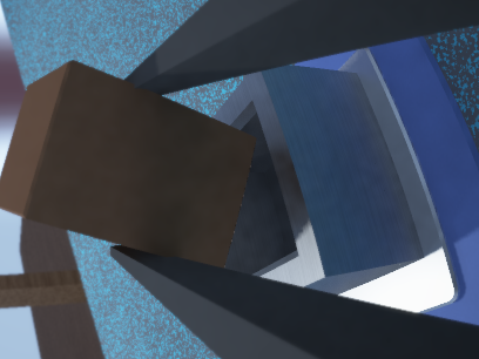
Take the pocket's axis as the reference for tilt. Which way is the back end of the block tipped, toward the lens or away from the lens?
Toward the lens
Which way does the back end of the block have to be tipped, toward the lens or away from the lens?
Away from the lens
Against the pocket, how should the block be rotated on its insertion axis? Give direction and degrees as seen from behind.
Anticlockwise 26°
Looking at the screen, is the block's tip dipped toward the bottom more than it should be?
Yes
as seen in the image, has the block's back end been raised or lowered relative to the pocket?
it's been raised.
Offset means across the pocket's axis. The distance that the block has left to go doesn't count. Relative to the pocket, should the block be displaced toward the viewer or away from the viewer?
Toward the viewer
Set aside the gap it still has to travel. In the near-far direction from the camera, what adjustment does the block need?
Move it nearer the camera.
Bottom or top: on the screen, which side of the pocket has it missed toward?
top
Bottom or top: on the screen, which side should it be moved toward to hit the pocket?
bottom
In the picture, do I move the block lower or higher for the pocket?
Move it lower in the picture.
